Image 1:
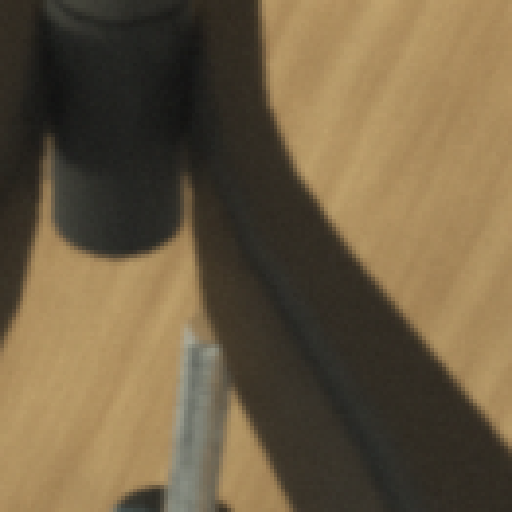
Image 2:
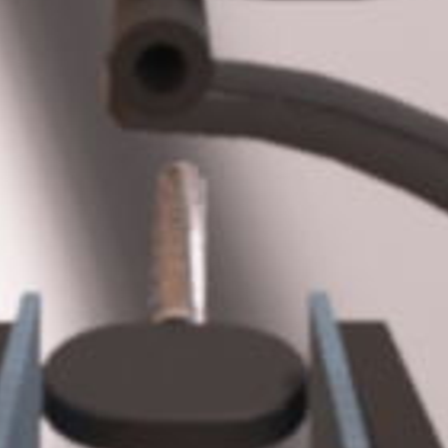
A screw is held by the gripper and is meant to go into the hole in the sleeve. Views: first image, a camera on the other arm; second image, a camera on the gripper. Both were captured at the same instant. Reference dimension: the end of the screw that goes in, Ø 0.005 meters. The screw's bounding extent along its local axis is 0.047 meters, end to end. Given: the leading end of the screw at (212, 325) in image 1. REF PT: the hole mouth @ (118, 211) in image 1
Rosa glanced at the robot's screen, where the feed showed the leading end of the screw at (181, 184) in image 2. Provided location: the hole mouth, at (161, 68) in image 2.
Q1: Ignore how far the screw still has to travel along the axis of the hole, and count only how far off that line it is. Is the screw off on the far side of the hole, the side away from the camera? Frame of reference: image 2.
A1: Yes
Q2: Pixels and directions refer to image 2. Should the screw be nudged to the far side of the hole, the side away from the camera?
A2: No
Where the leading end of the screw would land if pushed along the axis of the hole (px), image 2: (178, 143)
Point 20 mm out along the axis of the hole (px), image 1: (116, 375)
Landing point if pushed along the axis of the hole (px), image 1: (215, 236)
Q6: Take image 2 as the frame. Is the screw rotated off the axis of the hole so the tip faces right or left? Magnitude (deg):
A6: 2° right
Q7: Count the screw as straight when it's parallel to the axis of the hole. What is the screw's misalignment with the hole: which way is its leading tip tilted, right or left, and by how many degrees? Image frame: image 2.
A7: Right, 2 degrees
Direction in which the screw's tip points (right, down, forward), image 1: [0.07, -0.83, -0.56]
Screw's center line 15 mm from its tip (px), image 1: (198, 437)
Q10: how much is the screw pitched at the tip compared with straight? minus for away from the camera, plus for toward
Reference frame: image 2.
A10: -3°
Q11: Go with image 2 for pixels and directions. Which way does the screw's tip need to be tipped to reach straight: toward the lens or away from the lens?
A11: Toward the lens, by 3°.
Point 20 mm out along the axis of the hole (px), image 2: (164, 143)
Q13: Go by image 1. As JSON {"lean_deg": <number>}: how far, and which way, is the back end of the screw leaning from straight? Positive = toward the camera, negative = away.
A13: {"lean_deg": -2}
